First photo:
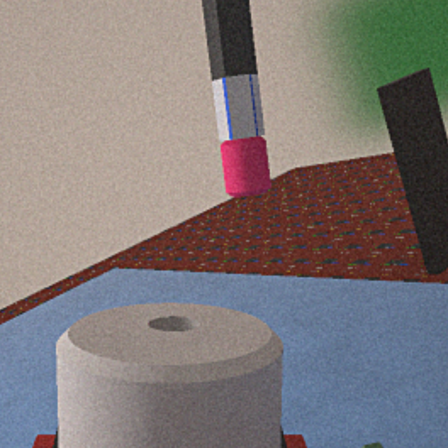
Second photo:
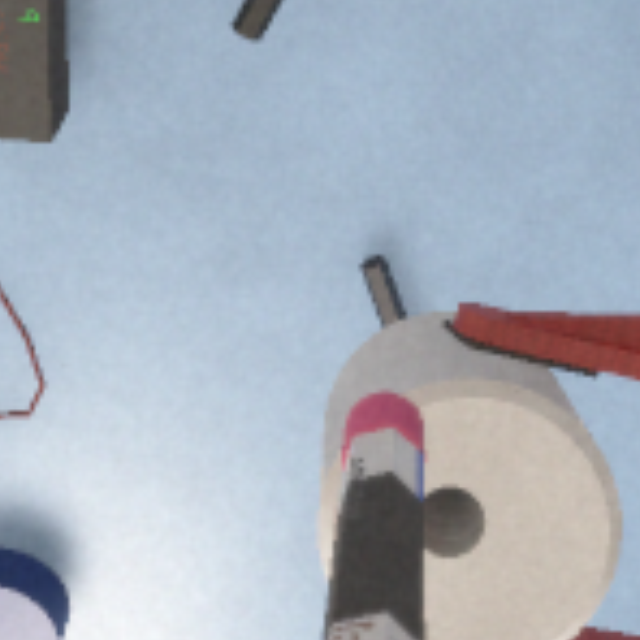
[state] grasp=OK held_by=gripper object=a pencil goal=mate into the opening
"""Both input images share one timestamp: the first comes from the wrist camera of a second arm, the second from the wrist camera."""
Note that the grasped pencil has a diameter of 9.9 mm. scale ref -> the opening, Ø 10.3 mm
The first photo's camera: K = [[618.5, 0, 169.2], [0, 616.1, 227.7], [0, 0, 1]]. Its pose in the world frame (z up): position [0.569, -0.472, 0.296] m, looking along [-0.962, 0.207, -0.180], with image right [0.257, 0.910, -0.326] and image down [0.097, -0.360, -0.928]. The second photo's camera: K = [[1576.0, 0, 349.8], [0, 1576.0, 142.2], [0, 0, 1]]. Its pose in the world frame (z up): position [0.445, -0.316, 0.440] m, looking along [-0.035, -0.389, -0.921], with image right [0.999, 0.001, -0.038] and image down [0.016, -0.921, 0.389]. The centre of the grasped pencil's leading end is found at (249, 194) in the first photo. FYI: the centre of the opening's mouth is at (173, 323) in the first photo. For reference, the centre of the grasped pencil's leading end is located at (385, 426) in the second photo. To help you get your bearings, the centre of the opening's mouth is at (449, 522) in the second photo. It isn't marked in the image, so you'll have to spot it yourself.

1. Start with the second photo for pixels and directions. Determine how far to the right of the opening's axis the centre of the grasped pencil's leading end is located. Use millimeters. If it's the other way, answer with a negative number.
-6.3
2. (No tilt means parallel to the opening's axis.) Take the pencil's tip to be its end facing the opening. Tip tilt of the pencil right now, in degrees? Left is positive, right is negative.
-4°
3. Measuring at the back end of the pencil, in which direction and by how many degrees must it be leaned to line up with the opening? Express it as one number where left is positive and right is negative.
-4°
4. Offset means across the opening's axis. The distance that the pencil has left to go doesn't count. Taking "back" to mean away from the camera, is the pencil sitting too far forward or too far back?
too far forward
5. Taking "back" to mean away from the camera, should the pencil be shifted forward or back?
back
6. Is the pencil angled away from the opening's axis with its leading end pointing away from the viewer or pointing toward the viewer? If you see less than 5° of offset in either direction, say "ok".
Toward
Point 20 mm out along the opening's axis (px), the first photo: (173, 224)
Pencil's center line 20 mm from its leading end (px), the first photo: (237, 101)
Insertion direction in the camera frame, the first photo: [0.00, 0.99, 0.14]
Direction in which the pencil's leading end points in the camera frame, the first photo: [0.14, 0.98, 0.13]
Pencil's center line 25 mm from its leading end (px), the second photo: (380, 511)
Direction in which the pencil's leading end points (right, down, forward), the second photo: [0.04, -0.19, 0.98]
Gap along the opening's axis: 24.8 mm
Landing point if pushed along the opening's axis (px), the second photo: (380, 383)
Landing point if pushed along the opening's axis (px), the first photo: (247, 304)
